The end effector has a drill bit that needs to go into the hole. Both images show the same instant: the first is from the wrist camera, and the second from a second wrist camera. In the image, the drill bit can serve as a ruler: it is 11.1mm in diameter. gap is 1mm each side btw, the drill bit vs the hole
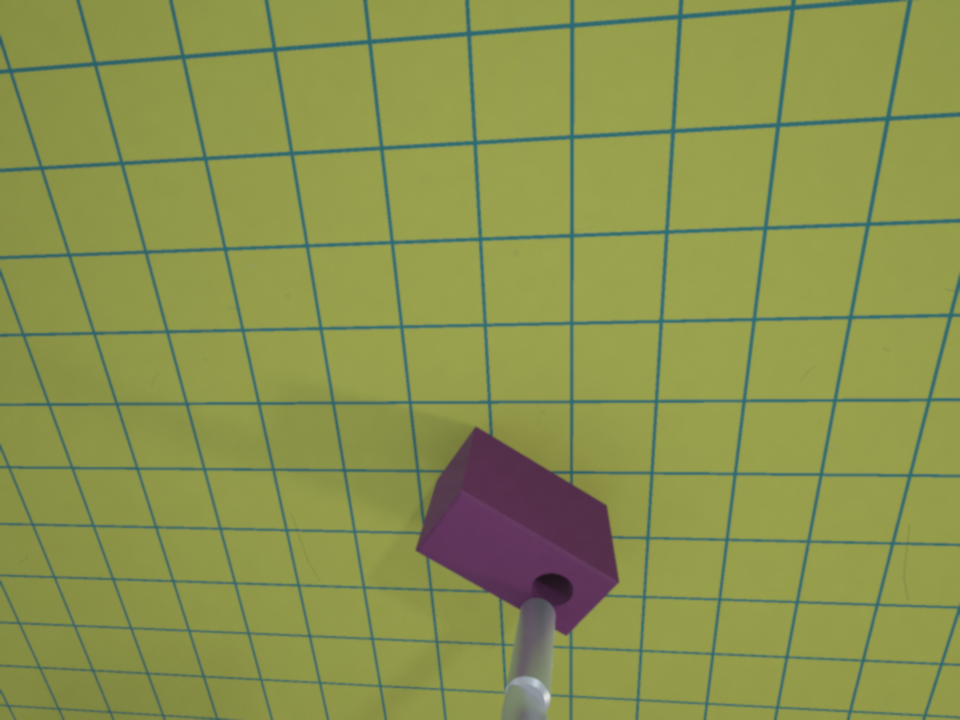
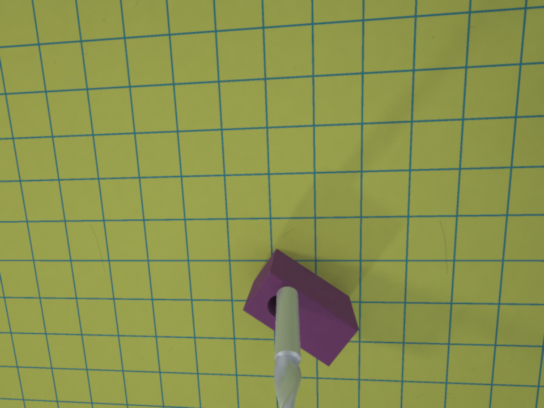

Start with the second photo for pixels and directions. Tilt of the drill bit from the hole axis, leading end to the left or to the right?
left

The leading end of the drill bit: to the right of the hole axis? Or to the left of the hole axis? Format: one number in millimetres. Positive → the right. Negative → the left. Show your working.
Leading end at (287, 293), hole at (279, 306)
Gap along the axis ≈ 1.4 mm
Pushed straight in, it lands at (287, 292)
Its miss has a component of 6.1 px to the right
Scale that way ≈ 1.89 px/mm
Offset = 6.1 / 1.89 = 3.2 mm
So: 3.2

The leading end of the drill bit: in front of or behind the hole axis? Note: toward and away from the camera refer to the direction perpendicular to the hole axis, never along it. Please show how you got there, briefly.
The second photo: leading end at (287, 293), hole at (279, 306)
The first photo: leading end at (537, 613), hole at (552, 589)
Let g be the gap along the axis, d the offset away from the second photo's camera, and s the offset to the right in the second photo
s ≈ 3.2 mm
In the second photo it looks -7.1 mm out along the axis: 0.47 g + 0.88 d - 0.02 s = -7.1
In the first photo it looks 6.9 mm out along the axis: 0.69 g - 0.72 d - 0.12 s = 6.9
Solving: g = 1.4 mm, d = -8.8 mm
So: in front

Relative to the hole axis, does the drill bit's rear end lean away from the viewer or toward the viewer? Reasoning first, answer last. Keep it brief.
If it were straight, the drill bit would be seen about 26° from end-on
It's seen about 42° from end-on
Its rear end leans 42 - 26 = 16° away from the viewer, so its leading end points toward the viewer
So: away
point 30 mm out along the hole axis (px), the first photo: (553, 675)
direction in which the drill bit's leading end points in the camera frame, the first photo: [0.16, -0.09, 0.98]
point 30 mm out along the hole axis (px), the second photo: (274, 338)
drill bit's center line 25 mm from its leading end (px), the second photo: (287, 331)
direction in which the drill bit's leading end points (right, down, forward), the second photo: [0.04, -0.45, 0.89]
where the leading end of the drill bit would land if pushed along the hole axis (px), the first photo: (537, 609)
